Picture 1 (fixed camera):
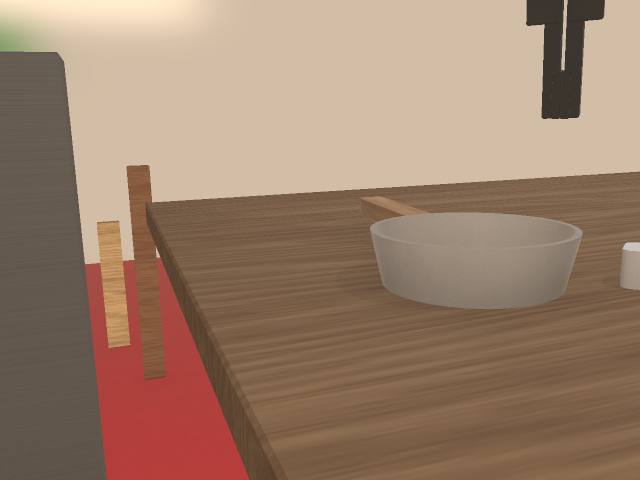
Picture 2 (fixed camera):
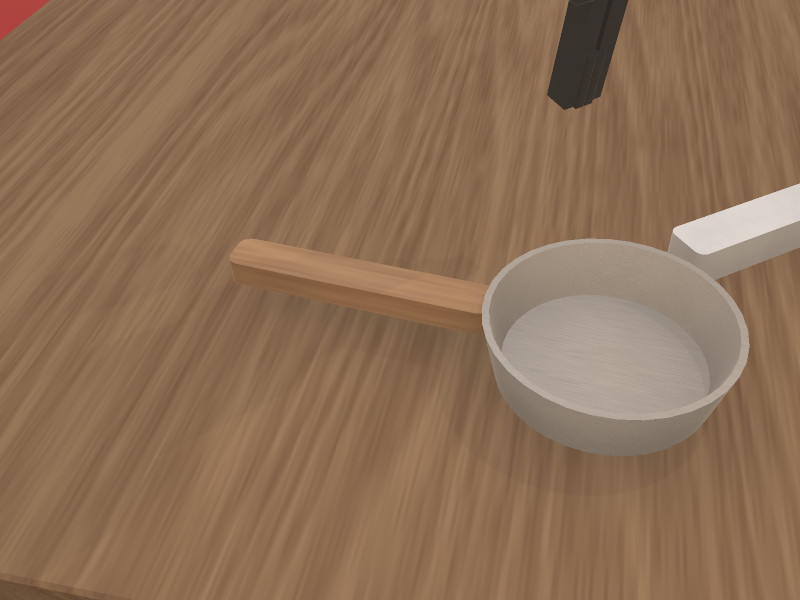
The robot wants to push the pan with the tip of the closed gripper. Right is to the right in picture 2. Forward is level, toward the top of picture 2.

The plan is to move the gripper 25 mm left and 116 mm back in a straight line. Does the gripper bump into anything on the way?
No
